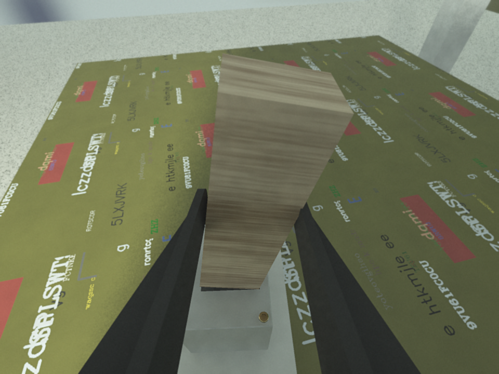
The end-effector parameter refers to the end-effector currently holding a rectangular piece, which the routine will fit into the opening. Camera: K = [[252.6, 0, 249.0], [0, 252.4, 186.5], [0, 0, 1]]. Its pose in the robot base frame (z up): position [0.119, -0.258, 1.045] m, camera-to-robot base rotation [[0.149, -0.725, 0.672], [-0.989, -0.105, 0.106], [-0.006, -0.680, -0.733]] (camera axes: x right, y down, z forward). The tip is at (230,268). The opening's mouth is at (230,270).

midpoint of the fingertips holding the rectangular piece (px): (249,195)
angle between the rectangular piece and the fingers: 77 degrees
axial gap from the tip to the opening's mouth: 3.9 mm
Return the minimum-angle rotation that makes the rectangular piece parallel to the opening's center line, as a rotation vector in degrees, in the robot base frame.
[-10, -2, 0]
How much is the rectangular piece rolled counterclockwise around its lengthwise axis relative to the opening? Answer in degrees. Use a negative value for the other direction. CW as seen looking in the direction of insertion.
-1
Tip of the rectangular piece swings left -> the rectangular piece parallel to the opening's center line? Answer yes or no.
no
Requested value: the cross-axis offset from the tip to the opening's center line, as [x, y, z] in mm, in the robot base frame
[0.0, 0.0, 0.0]
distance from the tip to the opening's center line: 0.0 mm
